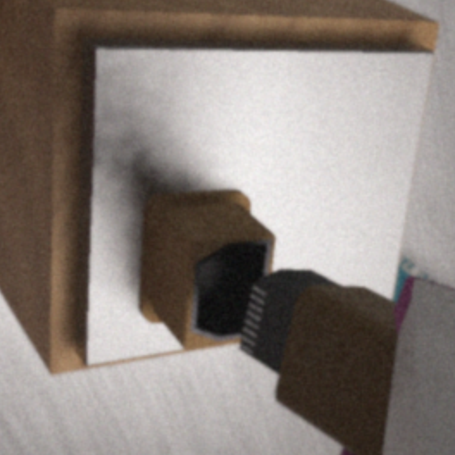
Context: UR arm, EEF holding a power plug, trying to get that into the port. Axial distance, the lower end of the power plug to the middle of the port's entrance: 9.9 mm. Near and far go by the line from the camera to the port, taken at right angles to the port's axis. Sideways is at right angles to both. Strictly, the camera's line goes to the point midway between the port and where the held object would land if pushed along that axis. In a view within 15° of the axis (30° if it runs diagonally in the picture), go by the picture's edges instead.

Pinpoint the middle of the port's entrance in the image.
(230, 292)
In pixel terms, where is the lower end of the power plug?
(272, 314)
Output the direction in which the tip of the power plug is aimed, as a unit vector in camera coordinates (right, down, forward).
[-0.70, -0.34, 0.63]
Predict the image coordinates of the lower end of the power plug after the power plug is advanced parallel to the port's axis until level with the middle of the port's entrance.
(247, 289)
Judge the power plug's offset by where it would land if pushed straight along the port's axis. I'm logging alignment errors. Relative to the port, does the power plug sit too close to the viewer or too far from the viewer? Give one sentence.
It sits too far from the viewer.
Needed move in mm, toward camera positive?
2.2 mm
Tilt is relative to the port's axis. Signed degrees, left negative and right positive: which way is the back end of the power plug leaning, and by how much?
+10°
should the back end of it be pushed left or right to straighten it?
left
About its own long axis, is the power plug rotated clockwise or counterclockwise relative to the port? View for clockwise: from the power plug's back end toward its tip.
Clockwise
